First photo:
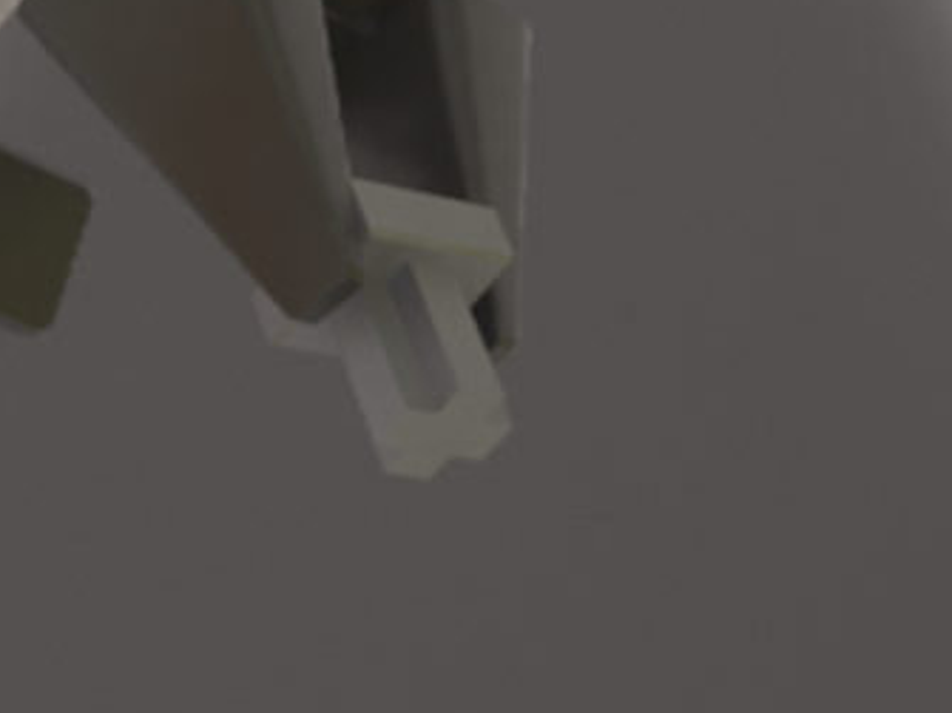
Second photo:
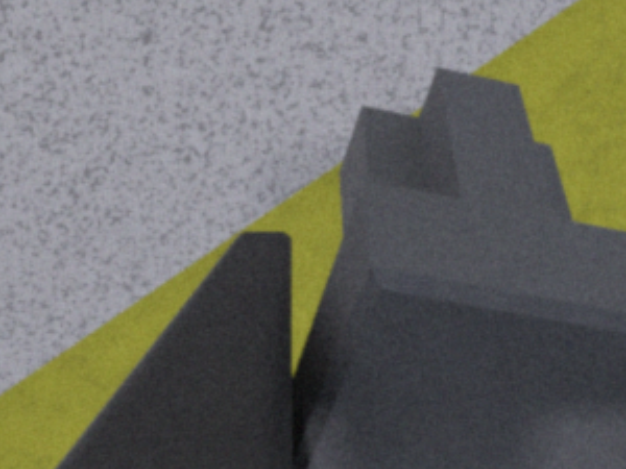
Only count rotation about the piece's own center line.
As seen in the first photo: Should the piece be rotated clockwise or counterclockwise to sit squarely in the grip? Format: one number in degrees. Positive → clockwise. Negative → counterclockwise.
+14

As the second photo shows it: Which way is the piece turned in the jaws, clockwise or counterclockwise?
Clockwise

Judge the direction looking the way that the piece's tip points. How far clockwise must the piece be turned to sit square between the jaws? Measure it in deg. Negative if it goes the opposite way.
-14
